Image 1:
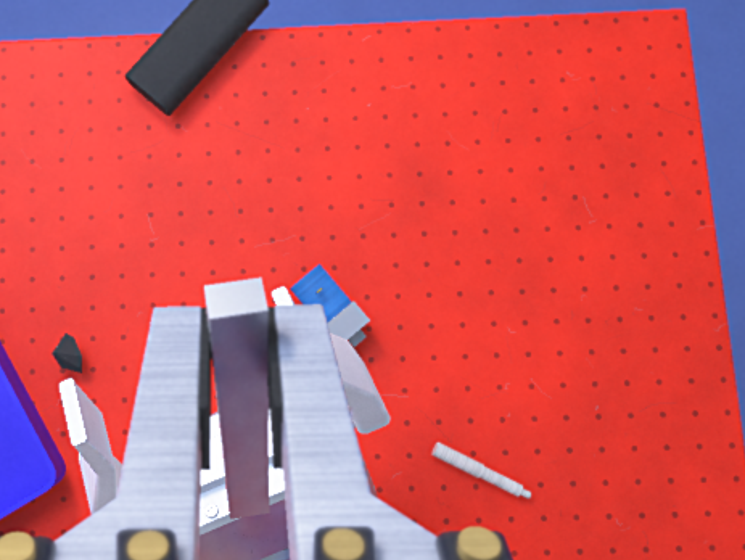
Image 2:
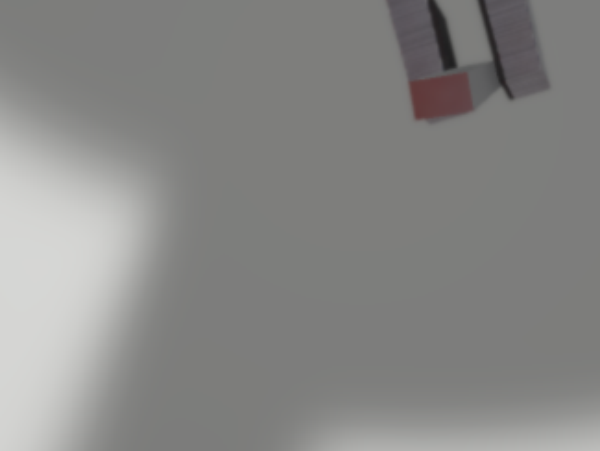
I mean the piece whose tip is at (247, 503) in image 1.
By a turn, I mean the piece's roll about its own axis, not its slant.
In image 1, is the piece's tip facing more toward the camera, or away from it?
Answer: Away
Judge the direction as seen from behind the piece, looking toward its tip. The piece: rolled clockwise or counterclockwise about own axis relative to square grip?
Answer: Counterclockwise
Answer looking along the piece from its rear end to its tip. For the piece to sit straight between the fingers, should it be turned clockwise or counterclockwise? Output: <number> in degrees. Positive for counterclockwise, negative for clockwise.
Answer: -8
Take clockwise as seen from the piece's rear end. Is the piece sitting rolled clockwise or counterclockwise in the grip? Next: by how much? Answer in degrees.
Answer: Counterclockwise, 8°
